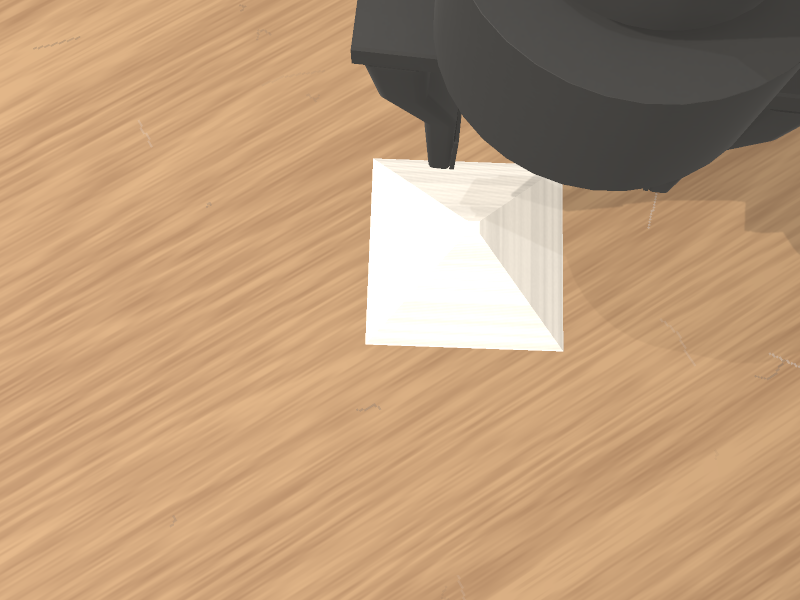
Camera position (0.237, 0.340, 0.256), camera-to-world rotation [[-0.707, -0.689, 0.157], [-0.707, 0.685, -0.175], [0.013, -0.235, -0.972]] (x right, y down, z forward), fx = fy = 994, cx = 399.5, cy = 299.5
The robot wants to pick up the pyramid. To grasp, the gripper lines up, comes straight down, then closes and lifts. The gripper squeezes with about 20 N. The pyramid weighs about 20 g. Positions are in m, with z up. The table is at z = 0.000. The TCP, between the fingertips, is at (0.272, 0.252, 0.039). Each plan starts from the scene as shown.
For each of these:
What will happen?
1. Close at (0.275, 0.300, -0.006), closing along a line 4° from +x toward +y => A finger hits the table on the way in.
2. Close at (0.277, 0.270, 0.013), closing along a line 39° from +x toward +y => It slips out of the fingers as they lift.
